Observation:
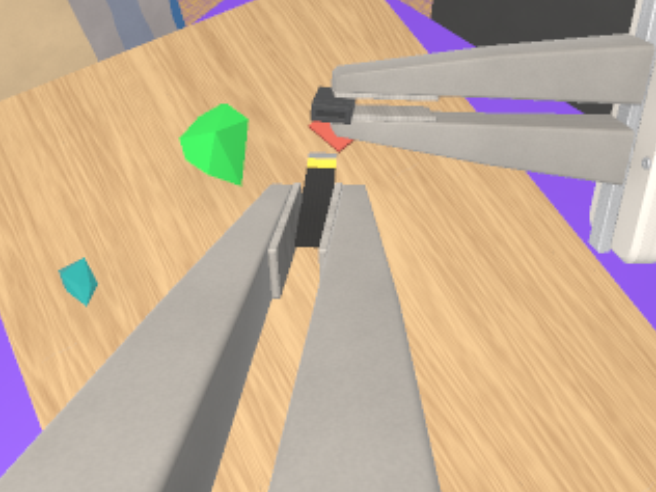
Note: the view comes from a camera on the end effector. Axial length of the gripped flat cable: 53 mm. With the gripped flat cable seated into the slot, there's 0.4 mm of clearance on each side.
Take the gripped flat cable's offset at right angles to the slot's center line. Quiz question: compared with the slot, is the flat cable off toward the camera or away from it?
Away from it

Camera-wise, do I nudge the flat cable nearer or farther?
nearer

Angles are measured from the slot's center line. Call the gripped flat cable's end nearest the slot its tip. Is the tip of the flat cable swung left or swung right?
It's swung left.

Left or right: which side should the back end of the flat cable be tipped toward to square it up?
Left

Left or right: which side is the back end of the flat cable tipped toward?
Right

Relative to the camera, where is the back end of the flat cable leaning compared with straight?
Away from the camera

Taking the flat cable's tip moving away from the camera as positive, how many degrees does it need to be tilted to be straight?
4°
